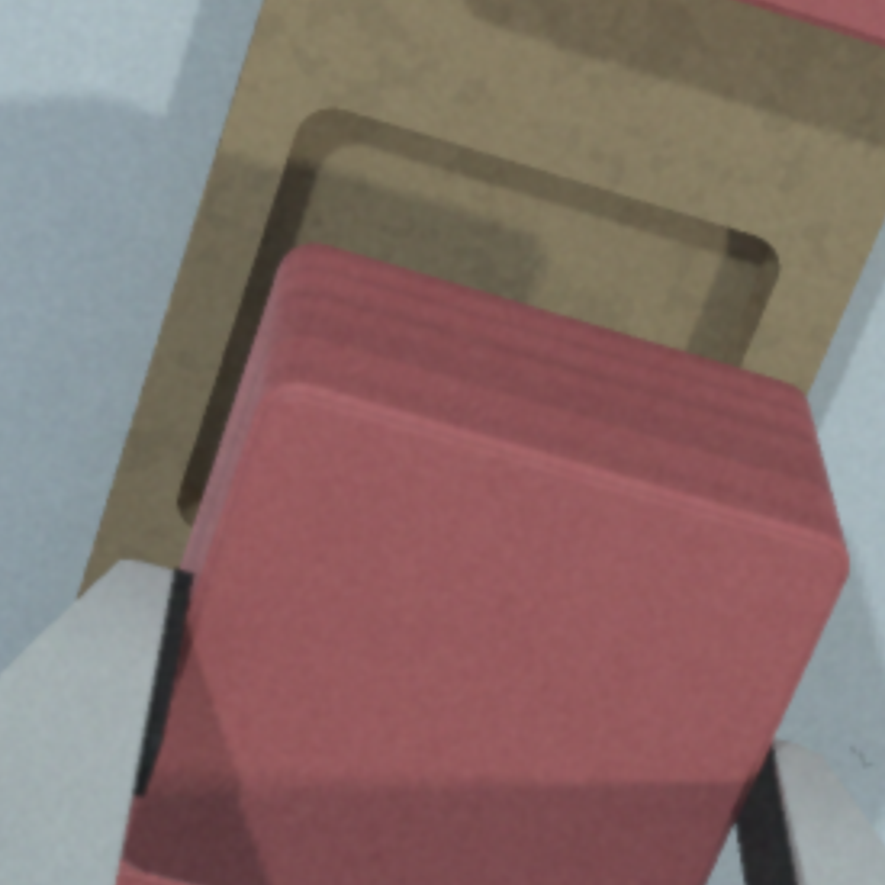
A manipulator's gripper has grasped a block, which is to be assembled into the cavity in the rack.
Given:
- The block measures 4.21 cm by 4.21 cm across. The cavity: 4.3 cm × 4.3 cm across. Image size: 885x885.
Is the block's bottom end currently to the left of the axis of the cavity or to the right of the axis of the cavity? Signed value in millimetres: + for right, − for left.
-0.1
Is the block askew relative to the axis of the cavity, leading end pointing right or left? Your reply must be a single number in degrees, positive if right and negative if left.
0
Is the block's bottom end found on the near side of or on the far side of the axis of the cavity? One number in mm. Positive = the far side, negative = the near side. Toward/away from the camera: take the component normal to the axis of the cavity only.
0.2
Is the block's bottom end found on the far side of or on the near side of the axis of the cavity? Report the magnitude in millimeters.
far side, 0.2 mm
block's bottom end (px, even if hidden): (471, 537)
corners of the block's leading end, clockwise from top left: (299, 242), (804, 393), (625, 802), (155, 674)
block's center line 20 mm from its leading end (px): (471, 683)
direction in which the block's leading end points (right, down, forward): [0.00, -0.42, 0.91]
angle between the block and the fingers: 0°
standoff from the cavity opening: 24.6 mm
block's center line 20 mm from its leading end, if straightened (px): (471, 683)
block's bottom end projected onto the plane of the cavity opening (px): (471, 390)
